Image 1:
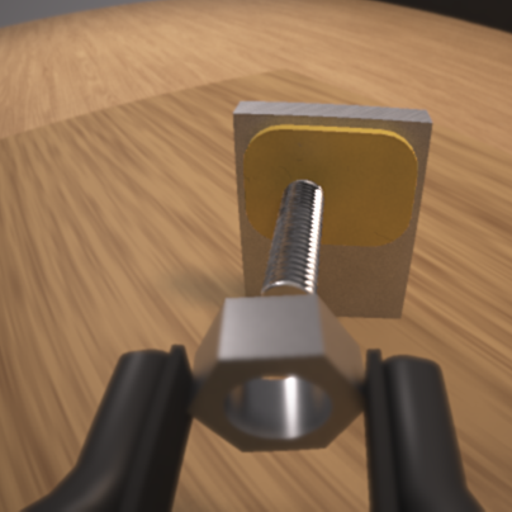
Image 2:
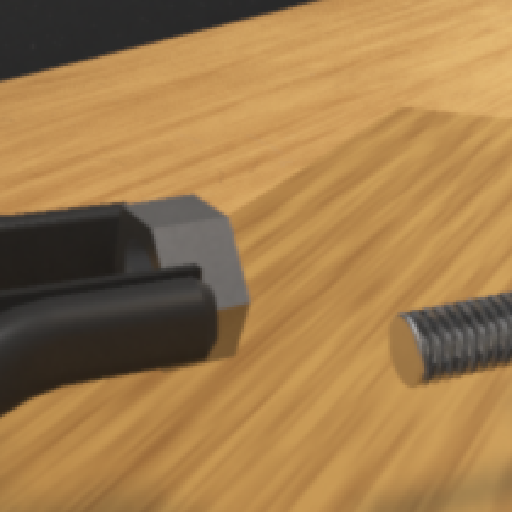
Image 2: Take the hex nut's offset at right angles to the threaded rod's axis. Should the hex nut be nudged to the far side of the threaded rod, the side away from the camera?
Yes
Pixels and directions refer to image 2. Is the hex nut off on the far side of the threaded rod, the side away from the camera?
No
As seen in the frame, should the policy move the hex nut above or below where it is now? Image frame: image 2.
Below
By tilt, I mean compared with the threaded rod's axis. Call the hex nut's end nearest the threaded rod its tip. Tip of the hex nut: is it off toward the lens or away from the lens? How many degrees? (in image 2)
Away from the lens, 7°
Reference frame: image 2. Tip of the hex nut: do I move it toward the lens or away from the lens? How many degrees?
Toward the lens, 7°
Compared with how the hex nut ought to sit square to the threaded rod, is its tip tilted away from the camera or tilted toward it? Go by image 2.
Away from the camera
